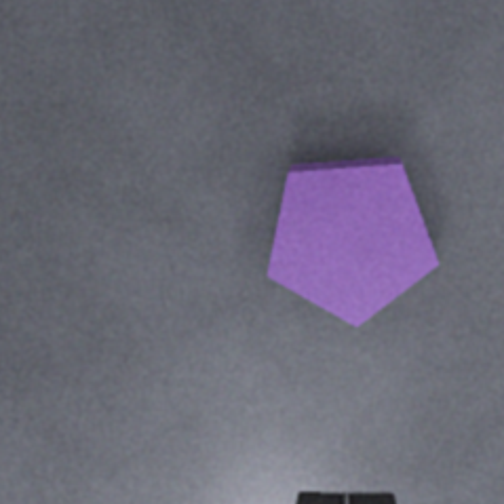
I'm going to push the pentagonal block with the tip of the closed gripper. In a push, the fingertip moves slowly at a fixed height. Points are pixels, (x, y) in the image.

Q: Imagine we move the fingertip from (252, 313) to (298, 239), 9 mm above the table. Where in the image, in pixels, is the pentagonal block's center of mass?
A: (350, 238)

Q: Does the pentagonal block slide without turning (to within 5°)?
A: No.
